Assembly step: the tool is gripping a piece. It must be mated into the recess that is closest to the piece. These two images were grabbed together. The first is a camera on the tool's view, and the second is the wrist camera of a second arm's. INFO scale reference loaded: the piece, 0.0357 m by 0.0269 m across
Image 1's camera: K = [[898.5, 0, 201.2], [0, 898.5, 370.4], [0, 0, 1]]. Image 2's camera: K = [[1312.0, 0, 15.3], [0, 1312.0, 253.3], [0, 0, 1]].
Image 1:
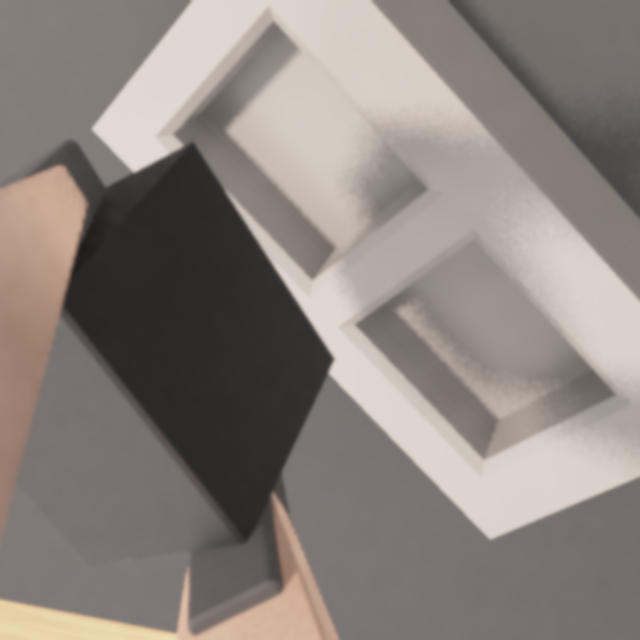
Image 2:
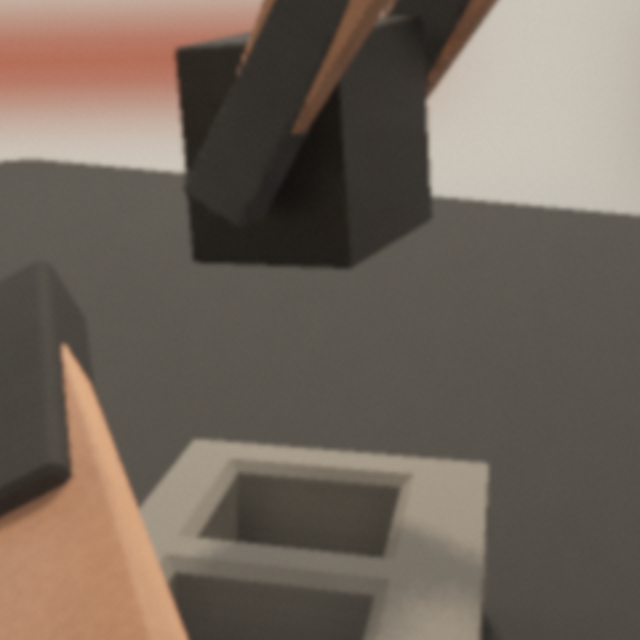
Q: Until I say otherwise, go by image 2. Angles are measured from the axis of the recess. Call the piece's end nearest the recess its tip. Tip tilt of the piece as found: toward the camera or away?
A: As found, the tip is tilted 4° away from the camera.
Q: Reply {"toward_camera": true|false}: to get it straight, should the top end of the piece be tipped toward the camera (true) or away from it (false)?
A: {"toward_camera": false}
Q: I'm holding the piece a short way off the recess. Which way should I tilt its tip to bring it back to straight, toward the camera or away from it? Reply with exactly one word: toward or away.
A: toward
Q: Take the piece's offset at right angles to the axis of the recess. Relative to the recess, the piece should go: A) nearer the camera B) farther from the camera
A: B
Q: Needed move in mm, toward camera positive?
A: -1 mm
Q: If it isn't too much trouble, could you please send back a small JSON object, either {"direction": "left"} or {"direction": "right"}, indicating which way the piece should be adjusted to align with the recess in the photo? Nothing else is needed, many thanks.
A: {"direction": "left"}
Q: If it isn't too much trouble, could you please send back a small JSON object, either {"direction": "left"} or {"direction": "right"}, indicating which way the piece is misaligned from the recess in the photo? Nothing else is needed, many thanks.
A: {"direction": "right"}
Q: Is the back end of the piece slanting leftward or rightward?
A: It slants leftward.
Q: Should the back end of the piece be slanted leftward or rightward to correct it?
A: It should be slanted rightward.
